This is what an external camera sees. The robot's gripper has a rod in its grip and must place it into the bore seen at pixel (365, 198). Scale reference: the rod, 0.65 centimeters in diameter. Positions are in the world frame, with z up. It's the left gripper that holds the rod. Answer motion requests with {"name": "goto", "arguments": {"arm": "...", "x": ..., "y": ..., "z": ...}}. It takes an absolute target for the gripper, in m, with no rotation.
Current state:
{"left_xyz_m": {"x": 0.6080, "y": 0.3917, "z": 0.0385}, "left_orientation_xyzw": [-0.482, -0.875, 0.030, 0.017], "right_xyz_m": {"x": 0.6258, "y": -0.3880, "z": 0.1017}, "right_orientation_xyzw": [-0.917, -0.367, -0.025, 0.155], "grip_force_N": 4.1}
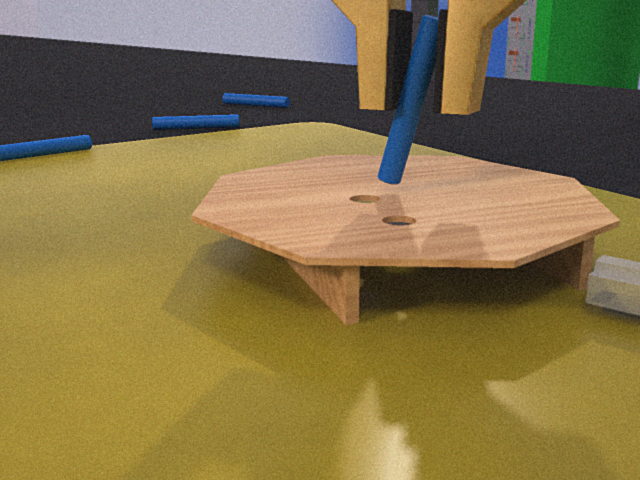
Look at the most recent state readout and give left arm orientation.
[-0.482, -0.875, 0.030, 0.017]
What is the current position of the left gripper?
{"x": 0.6080, "y": 0.3917, "z": 0.0385}
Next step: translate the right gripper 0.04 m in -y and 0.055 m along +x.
{"name": "goto", "arguments": {"arm": "right", "x": 0.6808, "y": -0.4280, "z": 0.1017}}
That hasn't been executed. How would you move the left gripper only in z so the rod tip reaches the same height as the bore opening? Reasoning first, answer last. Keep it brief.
Now at {"x": 0.6080, "y": 0.3917, "z": 0.0385}
Move by {"x": 0.0000, "y": 0.0000, "z": -0.0033}
x: 0.6080 + 0.0000 = 0.6080
y: 0.3917 + 0.0000 = 0.3917
z: 0.0385 - 0.0033 = 0.0352
So: {"name": "goto", "arguments": {"arm": "left", "x": 0.6080, "y": 0.3917, "z": 0.0352}}
